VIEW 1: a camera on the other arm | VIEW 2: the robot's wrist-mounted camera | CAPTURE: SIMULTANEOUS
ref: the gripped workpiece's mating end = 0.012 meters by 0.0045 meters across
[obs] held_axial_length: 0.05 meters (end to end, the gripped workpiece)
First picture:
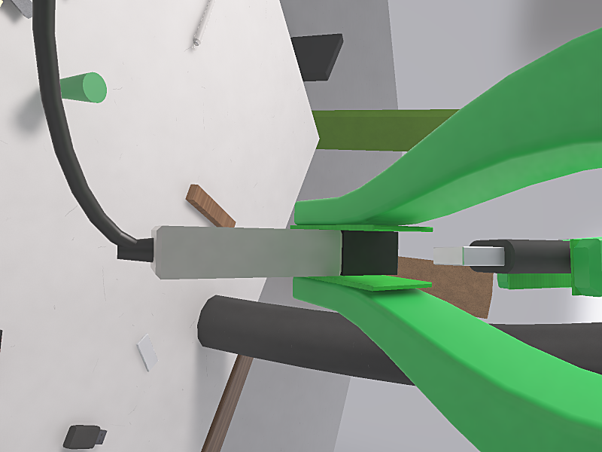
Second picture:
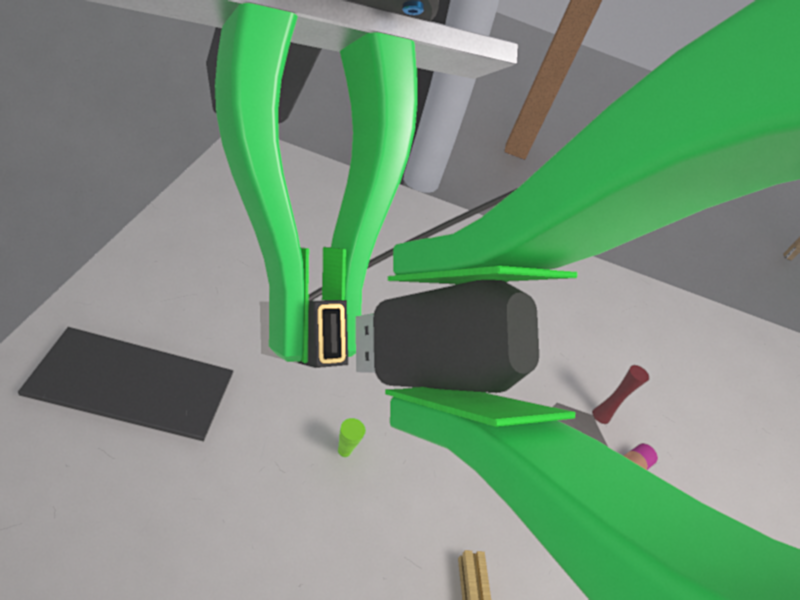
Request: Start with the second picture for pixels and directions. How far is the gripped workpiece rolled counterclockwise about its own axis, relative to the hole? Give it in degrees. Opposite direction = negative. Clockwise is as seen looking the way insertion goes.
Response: -3

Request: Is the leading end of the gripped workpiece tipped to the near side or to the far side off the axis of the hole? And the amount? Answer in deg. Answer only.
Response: 1° to the far side

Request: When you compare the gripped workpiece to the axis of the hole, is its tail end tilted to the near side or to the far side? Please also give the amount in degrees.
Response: 1° to the near side

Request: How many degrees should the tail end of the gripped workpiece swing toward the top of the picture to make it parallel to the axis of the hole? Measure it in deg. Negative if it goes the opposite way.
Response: -5

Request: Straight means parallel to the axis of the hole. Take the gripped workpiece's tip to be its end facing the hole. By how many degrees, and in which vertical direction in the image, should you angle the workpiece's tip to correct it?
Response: 5° up

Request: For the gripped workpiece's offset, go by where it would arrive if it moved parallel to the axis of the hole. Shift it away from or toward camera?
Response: Away

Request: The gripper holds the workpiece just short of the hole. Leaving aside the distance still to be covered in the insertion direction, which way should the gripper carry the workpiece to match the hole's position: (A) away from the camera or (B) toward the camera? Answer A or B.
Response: A
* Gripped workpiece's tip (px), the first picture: (447, 255)
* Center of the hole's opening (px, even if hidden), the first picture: (377, 251)
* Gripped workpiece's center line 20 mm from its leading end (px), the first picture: (513, 256)
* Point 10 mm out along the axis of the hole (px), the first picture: (414, 251)
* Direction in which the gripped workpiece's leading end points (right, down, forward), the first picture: [-0.96, -0.03, -0.29]
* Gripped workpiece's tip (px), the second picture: (364, 344)
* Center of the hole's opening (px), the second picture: (331, 333)
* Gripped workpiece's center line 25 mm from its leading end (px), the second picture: (426, 339)
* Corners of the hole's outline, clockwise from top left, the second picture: (321, 308), (340, 307), (342, 358), (322, 360)
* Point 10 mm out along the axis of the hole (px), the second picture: (348, 335)
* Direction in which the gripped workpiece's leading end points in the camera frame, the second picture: [-0.49, 0.10, 0.87]
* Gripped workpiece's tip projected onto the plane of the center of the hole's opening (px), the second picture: (327, 339)
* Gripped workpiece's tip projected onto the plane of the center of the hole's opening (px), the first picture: (374, 256)
